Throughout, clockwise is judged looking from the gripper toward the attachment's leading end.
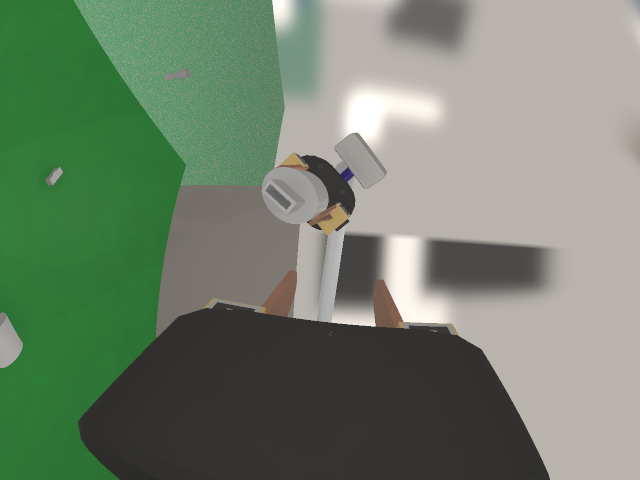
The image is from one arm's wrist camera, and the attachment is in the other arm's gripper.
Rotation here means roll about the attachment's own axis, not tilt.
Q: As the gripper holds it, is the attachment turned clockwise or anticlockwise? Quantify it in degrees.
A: 8 degrees clockwise

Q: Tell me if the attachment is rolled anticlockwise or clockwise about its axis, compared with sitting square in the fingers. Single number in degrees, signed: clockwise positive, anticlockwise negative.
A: 8
